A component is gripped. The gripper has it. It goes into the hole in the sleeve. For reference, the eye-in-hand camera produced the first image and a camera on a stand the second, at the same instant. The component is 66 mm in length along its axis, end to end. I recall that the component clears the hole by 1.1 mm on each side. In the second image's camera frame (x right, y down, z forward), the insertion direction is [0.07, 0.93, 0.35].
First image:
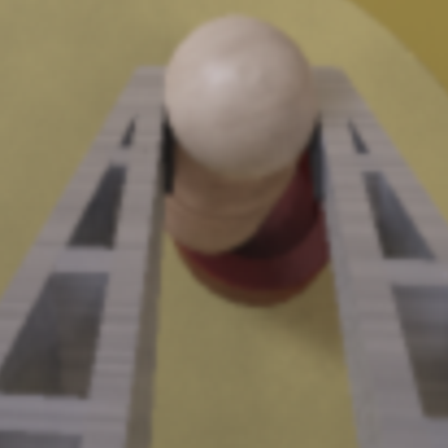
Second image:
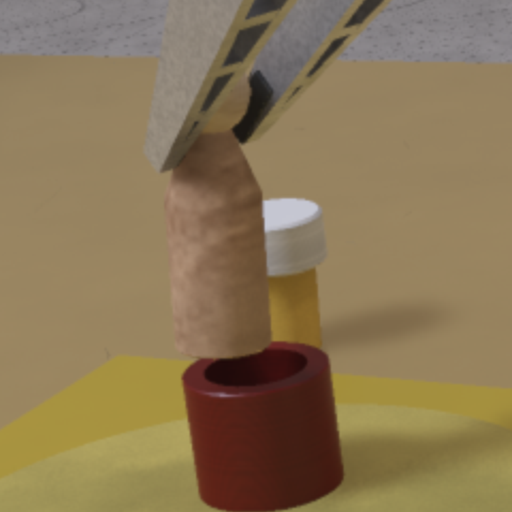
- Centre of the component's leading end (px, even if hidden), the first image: (206, 183)
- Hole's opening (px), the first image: (254, 185)
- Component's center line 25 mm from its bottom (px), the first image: (218, 151)
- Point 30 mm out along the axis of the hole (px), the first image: (260, 148)
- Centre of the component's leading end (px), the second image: (223, 345)
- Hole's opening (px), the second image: (255, 367)
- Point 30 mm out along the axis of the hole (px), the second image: (238, 240)
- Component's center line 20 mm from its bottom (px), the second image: (217, 257)
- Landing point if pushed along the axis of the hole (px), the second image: (228, 380)
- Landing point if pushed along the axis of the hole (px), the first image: (206, 192)

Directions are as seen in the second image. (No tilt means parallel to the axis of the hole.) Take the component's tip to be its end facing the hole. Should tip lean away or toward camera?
away

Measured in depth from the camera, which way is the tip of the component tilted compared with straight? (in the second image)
Toward the camera

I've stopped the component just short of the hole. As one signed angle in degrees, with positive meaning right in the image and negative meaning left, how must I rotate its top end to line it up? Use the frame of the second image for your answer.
-3.8°

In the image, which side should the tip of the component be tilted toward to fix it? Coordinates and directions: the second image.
Right

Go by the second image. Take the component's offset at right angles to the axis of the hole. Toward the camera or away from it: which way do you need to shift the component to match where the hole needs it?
Away

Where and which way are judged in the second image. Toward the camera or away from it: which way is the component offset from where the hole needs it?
Toward

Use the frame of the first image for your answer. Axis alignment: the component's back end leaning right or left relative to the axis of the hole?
Right
